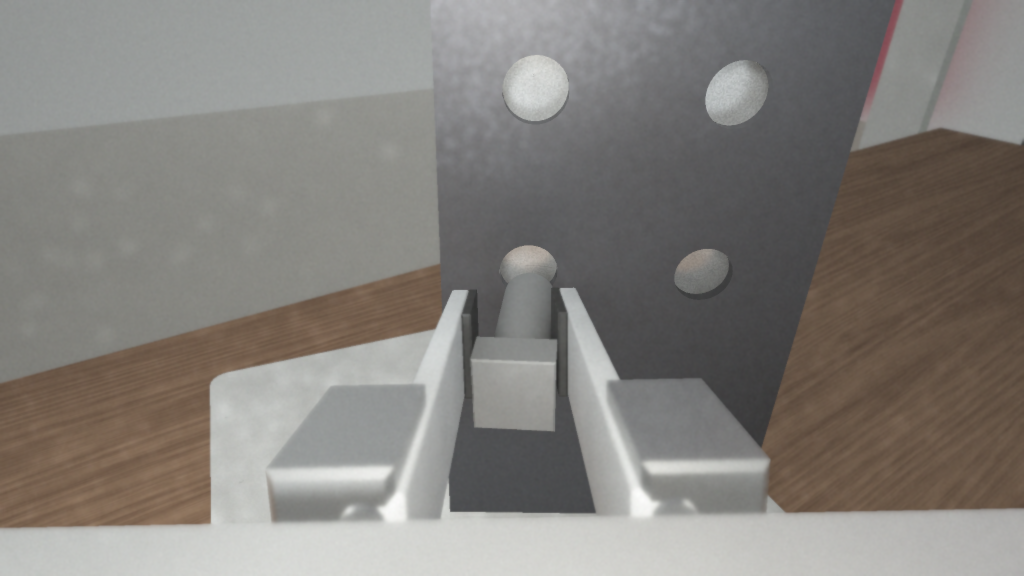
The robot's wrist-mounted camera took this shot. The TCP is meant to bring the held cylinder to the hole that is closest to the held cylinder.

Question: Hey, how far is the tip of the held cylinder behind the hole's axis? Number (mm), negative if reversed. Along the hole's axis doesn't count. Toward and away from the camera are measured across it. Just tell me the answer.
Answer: -1.7
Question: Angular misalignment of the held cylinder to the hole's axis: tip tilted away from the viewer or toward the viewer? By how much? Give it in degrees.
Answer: 4° away
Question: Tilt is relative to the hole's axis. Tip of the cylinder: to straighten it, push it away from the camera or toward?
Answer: Toward
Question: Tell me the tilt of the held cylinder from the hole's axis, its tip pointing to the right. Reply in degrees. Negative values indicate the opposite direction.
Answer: 6
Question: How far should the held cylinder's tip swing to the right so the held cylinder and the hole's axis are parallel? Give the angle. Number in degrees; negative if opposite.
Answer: -6
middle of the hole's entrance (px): (528, 271)
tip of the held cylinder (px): (529, 295)
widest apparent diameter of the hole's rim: 58 px
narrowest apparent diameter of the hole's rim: 51 px
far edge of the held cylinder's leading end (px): (530, 317)
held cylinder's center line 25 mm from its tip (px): (523, 332)
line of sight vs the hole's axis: 28°
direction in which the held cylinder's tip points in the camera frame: [0.10, -0.44, 0.89]
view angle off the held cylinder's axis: 27°
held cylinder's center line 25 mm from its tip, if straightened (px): (532, 336)
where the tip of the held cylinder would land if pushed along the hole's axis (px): (528, 267)
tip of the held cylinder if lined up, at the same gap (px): (530, 300)
